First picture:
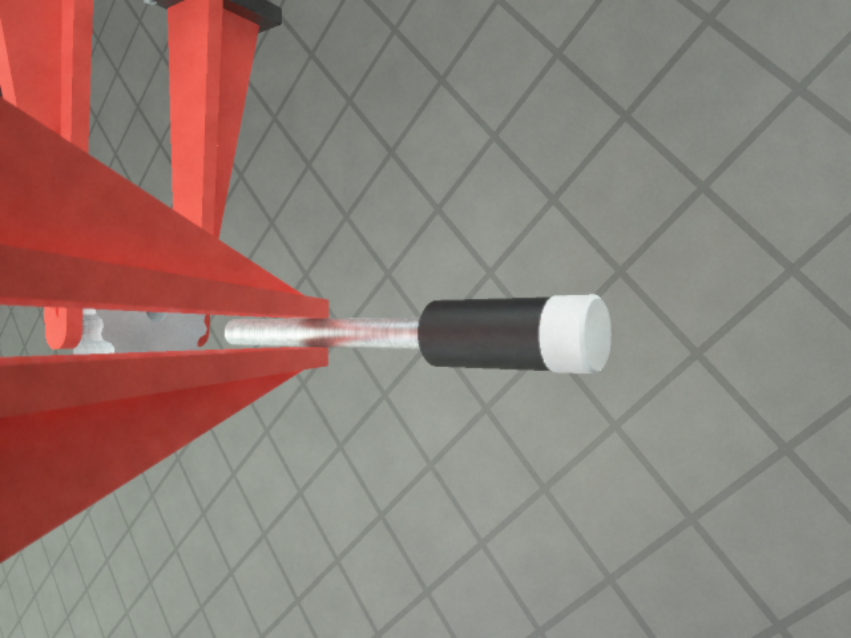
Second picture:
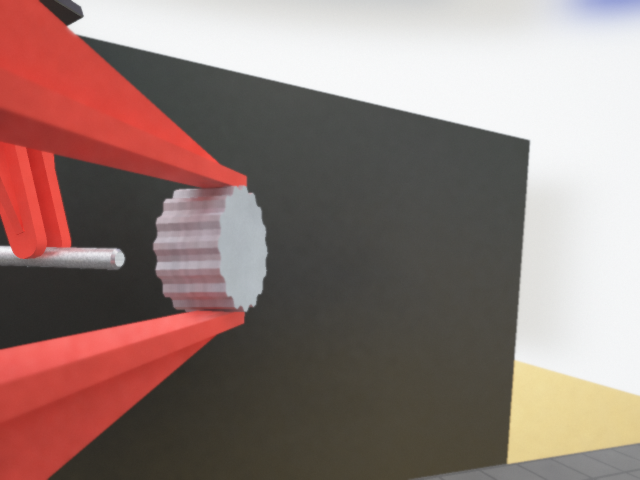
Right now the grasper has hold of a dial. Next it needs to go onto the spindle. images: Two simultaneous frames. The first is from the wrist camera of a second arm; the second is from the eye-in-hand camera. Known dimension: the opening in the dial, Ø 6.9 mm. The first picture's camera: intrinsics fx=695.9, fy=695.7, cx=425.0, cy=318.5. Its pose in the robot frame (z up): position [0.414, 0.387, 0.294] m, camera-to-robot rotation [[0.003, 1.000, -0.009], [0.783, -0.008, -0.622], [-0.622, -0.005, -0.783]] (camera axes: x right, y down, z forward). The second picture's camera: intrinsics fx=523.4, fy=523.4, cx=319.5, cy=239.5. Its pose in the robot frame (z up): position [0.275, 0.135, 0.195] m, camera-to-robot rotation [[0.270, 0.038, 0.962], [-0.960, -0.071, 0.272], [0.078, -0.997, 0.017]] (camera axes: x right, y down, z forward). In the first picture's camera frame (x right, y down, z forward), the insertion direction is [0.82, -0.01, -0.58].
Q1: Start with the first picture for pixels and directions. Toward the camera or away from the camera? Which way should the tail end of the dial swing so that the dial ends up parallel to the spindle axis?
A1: away
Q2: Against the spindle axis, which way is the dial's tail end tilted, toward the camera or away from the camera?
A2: toward
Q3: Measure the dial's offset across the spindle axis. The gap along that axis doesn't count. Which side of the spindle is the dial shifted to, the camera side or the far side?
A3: The camera side, 3.2 mm.
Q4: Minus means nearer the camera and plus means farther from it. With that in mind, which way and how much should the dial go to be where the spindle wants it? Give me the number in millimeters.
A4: +3.2 mm
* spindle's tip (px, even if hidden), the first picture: (232, 332)
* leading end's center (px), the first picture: (156, 309)
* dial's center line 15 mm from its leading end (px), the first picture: (122, 311)
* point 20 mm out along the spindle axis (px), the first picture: (183, 332)
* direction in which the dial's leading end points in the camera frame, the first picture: [0.85, -0.03, -0.53]
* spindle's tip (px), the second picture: (119, 259)
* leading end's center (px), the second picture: (187, 250)
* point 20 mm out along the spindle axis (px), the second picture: (176, 261)
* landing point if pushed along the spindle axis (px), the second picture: (107, 248)
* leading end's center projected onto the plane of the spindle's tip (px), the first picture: (222, 307)
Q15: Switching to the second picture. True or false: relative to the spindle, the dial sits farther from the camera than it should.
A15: False
